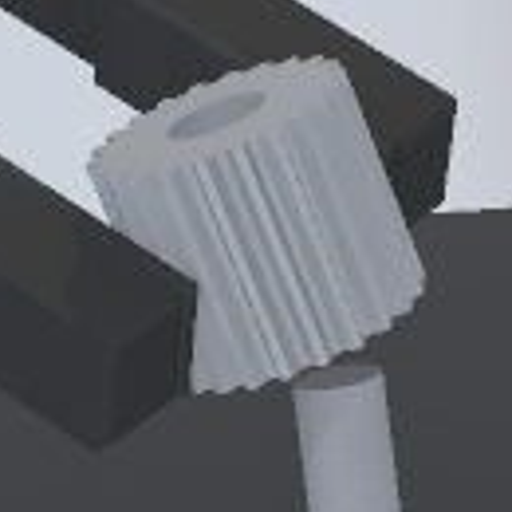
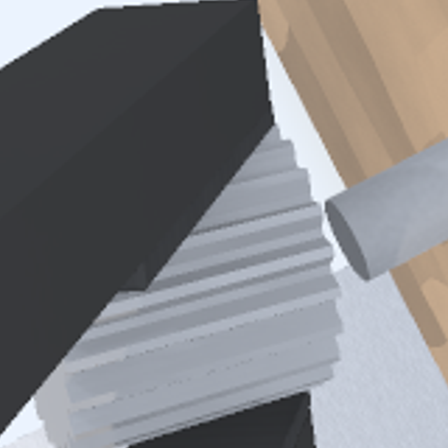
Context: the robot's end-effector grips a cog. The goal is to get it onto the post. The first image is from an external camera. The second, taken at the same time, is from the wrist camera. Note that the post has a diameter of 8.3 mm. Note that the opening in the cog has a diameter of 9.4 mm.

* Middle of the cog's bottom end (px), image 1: (301,326)
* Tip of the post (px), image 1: (337,377)
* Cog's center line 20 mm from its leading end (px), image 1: (225,139)
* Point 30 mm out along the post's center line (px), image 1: (297,69)
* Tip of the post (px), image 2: (346,240)
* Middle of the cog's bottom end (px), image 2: (285,249)
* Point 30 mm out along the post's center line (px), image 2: (36,403)
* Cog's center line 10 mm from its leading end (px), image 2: (176,278)
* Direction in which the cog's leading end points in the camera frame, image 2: [0.88, -0.20, 0.44]
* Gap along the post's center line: 5.7 mm
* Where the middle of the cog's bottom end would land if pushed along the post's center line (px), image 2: (341,220)
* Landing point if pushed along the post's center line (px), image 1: (308,384)
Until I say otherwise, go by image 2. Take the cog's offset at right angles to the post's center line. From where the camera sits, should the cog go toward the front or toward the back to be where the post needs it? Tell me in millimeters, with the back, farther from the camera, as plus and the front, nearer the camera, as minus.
+2.1 mm
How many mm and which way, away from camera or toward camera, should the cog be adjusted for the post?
2.1 mm away from the camera.
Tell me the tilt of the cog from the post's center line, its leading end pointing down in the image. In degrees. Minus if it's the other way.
12
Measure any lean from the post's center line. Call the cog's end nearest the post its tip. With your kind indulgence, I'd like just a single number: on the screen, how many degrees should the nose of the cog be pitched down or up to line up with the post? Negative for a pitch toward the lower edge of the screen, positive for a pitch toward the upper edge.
+12°
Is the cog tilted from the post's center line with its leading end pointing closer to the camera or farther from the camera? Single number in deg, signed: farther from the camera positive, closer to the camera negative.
9
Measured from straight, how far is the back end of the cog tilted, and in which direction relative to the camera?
9°, toward the camera
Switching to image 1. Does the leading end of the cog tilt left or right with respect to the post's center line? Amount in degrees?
Right, 13°
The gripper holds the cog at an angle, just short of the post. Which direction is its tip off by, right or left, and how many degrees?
Right, 13 degrees
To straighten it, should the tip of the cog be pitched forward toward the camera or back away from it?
The tip should be pitched forward toward the camera.
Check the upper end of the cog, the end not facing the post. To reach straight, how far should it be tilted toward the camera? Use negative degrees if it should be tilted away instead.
-7°
